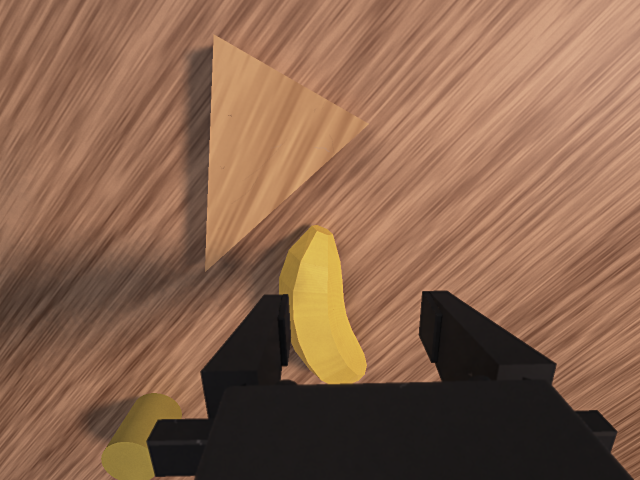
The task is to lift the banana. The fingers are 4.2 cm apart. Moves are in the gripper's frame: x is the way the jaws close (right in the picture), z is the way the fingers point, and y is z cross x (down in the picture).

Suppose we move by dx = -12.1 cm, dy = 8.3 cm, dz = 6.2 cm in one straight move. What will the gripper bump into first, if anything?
Nothing
